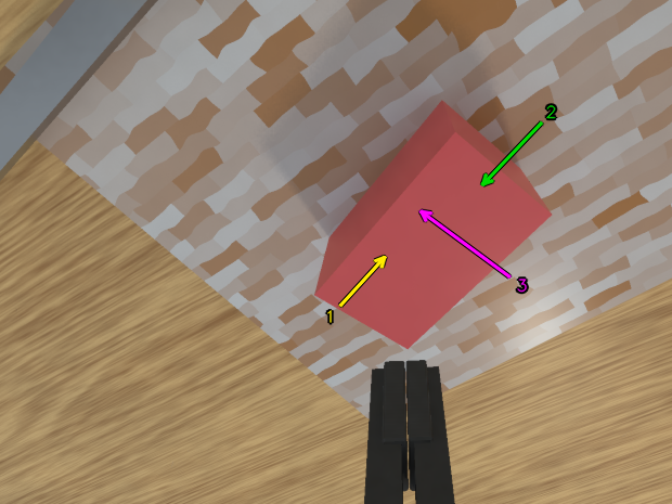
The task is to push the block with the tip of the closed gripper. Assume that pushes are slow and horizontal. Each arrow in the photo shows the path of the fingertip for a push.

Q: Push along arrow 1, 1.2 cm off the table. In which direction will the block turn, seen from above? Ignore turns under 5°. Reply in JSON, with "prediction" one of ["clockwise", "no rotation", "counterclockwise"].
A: {"prediction": "no rotation"}
